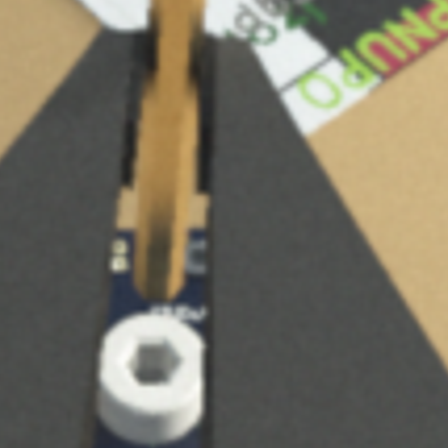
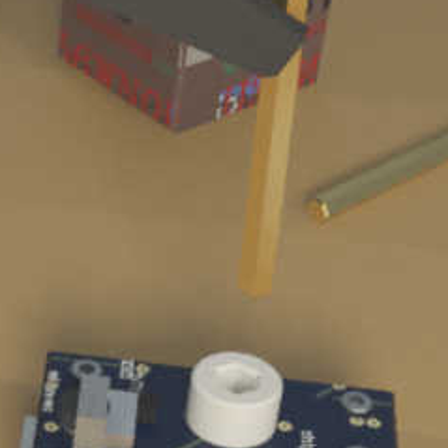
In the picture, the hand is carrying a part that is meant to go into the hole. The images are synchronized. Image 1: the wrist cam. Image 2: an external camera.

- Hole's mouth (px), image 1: [151, 361]
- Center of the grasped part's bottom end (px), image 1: [157, 284]
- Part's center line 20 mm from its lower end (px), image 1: [165, 169]
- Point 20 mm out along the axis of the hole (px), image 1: [156, 252]
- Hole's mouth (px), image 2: [237, 378]
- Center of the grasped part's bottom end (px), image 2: [254, 287]
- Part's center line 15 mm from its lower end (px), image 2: [267, 183]
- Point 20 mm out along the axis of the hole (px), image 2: [259, 246]
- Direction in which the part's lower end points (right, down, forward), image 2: [-0.05, 0.80, 0.60]
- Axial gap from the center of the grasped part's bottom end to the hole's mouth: 14.1 mm
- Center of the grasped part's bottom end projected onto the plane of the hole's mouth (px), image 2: [239, 379]
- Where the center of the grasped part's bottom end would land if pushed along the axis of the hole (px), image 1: [153, 359]

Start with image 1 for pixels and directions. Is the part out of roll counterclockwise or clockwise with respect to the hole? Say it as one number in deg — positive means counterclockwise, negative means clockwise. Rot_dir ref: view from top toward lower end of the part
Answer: -6

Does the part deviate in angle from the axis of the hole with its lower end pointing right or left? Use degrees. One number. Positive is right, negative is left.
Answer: -1

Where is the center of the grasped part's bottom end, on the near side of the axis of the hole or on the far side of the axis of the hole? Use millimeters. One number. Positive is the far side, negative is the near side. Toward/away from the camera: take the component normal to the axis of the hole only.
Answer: 0.2

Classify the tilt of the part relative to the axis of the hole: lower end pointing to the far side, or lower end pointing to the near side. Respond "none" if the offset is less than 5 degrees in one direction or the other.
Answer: none

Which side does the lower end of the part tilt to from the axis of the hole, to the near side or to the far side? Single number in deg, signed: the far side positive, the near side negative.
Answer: 2
